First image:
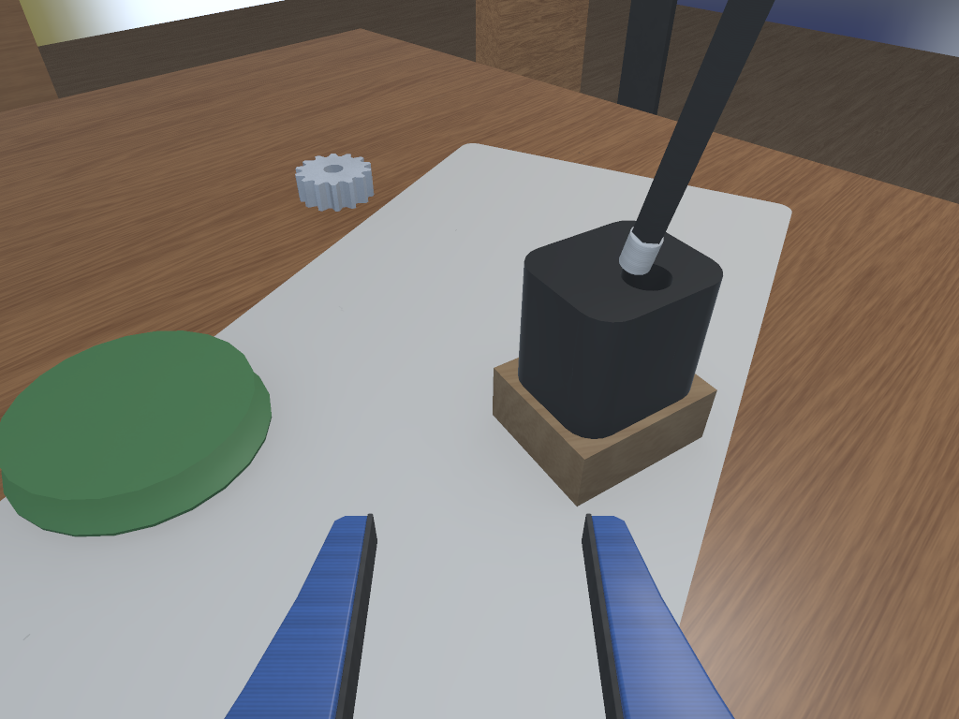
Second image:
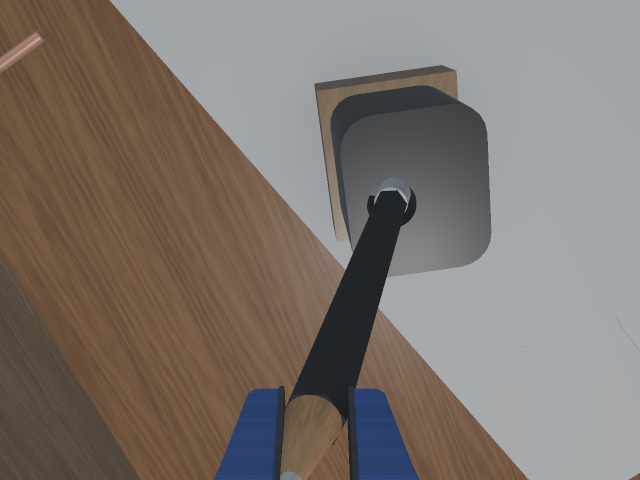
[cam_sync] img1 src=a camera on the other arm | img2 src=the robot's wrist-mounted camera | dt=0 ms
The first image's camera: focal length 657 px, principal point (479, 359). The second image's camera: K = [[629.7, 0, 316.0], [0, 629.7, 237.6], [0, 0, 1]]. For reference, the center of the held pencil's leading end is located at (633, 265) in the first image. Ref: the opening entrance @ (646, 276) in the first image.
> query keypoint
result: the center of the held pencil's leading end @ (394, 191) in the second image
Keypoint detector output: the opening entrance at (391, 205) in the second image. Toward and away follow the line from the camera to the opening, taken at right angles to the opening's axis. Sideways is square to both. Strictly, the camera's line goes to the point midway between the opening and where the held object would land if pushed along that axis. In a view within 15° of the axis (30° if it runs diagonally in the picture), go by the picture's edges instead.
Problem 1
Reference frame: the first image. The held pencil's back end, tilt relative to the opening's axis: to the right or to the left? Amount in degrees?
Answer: 10° right

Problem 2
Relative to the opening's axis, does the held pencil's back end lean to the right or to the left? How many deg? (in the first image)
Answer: 10° right

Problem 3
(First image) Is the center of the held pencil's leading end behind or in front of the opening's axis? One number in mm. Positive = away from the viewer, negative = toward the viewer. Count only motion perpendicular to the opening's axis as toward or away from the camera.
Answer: -3.9

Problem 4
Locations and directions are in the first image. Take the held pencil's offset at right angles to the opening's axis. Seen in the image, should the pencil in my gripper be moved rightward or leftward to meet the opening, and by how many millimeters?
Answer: Rightward, 4.2 mm

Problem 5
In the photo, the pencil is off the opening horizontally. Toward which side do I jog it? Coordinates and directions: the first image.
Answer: The right side

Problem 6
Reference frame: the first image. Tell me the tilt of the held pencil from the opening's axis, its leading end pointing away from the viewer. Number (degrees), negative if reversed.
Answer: 11

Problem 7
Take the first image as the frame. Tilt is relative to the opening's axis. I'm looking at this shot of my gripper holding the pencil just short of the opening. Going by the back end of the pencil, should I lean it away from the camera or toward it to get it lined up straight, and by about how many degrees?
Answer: Away from the camera, 11°
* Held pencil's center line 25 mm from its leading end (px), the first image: (663, 197)
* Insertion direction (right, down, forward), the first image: [0.00, 0.76, 0.65]
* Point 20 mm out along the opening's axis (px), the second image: (403, 226)
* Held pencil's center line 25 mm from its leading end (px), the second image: (385, 219)
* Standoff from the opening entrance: 5.4 mm
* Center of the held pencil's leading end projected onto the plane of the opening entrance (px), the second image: (392, 187)
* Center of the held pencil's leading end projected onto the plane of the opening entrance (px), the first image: (630, 281)

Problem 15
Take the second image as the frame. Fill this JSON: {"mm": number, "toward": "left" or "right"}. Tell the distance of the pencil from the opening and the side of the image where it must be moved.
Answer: {"mm": 2.7, "toward": "left"}

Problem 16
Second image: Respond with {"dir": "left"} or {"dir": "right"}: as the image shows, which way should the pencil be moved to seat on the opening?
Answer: {"dir": "left"}
